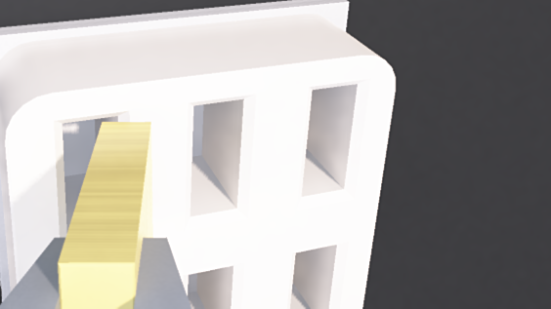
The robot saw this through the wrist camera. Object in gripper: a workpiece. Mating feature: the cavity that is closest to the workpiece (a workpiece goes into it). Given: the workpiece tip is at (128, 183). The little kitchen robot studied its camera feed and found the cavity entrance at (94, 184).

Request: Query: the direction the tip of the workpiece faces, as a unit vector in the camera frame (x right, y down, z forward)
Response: [0.00, -0.23, 0.97]
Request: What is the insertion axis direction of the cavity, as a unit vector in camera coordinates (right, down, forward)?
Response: [-0.31, -0.38, 0.87]
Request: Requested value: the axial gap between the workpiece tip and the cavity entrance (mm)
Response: 4
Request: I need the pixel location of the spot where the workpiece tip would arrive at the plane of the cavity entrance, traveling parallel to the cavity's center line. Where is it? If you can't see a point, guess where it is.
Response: (123, 173)
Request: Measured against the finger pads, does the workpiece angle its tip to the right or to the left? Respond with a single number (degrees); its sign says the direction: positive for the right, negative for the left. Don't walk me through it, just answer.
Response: 0
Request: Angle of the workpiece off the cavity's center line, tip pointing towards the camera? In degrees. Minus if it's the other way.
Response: -15
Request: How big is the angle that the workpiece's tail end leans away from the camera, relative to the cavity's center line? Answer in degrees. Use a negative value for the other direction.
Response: -15
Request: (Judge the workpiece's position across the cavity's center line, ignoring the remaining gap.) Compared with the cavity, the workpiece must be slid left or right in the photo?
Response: Left
